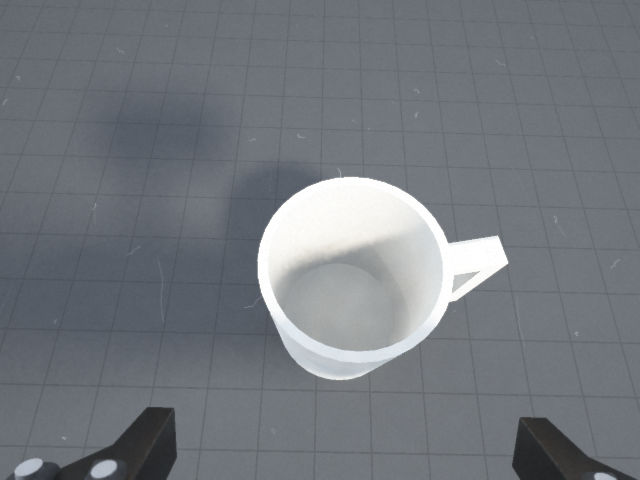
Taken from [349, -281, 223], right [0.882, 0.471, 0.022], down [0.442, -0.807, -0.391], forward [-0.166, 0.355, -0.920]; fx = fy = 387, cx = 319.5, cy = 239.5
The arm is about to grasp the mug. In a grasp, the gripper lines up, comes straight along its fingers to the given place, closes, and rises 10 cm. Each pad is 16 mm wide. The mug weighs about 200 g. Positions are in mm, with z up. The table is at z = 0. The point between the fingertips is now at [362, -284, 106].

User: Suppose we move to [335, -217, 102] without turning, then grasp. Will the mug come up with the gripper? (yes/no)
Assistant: no

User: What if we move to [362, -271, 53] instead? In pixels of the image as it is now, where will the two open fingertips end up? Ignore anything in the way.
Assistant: [235, 394] and [461, 401]

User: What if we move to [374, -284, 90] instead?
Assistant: [224, 451] and [527, 459]

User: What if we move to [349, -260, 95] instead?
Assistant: [195, 338] and [480, 347]

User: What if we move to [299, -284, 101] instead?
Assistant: [14, 325] and [312, 334]

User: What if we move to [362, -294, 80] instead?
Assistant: [181, 460] and [466, 468]

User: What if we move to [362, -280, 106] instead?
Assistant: [184, 420] and [519, 429]
